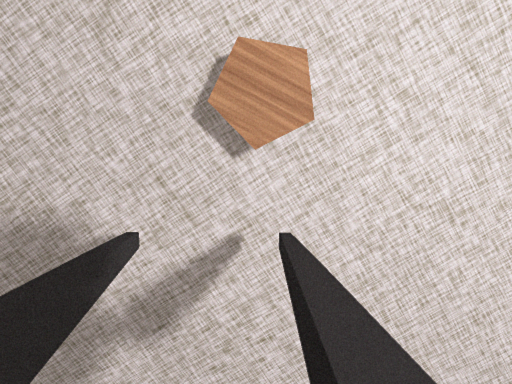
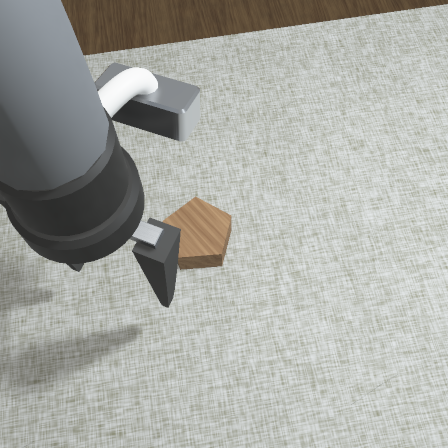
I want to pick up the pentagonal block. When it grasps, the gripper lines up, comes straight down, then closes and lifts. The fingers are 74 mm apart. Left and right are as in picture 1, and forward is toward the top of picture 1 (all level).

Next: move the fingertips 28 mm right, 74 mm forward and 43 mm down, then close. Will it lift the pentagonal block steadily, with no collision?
Yes.

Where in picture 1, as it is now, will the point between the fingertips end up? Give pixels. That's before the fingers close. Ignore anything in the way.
[259, 102]

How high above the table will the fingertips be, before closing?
11 mm

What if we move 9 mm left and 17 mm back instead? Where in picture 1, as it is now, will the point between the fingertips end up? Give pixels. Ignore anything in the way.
[193, 269]

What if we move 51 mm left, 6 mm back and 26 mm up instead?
[87, 273]
